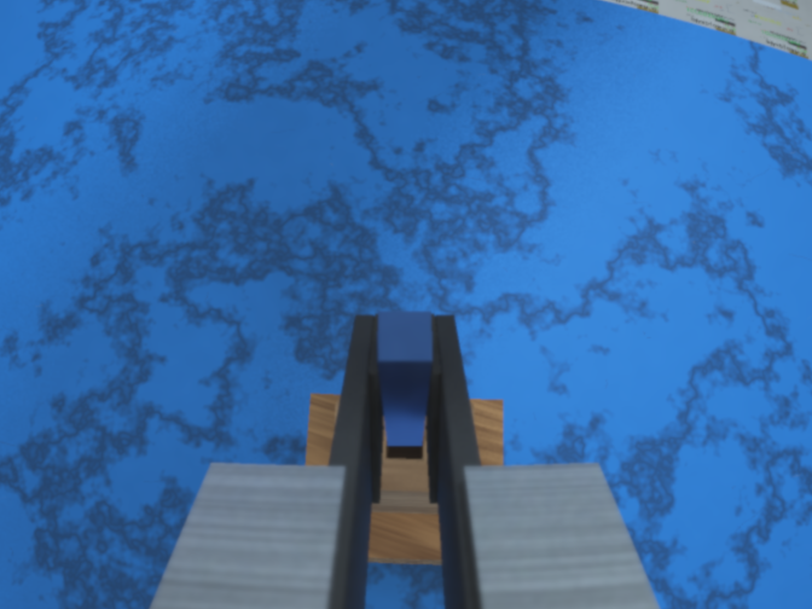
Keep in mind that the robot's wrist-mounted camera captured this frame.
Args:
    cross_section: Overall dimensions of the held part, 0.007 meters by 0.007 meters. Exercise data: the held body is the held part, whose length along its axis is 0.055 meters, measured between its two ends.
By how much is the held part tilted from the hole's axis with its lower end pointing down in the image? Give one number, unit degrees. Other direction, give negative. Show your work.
Lower end at (404, 429)
50 mm back along its center line: (404, 347)
If it were straight, that would be at (404, 347)
The difference has a component of 0.0 px up in the image
At about 6.93 px/mm, that's 0.0 / 6.93 = 0.0 mm
Its top leans asin(0.0 / 50) = 0° that way
Final answer: 0

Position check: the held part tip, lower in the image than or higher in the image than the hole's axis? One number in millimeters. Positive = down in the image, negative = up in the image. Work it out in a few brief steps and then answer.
Lower end at (404, 429), hole at (404, 440)
Gap along the axis ≈ 8.5 mm
Pushed straight in, it lands at (404, 437)
Its miss has a component of 2.8 px up in the image
Scale that way ≈ 4.49 px/mm
Offset = 2.8 / 4.49 = 0.6 mm
Final answer: -0.6
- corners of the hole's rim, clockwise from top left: (387, 422), (423, 423), (422, 459), (385, 457)
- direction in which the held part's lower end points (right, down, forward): [0.00, 0.40, 0.92]
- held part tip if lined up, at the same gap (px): (404, 432)
